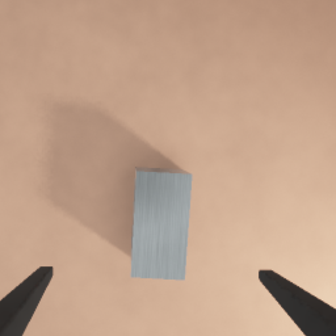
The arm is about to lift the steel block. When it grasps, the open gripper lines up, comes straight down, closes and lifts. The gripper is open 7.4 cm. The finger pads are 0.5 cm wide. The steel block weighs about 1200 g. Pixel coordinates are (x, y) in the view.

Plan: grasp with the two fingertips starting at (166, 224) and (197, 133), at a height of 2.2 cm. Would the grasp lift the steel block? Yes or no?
No
